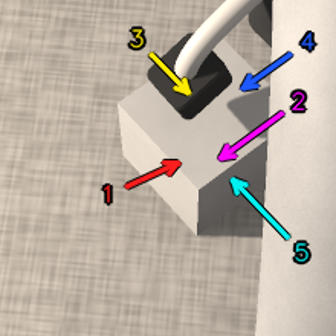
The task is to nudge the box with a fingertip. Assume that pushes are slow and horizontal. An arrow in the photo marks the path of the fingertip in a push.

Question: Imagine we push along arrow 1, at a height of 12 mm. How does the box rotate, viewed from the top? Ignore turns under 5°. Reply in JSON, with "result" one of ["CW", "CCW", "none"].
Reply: {"result": "none"}
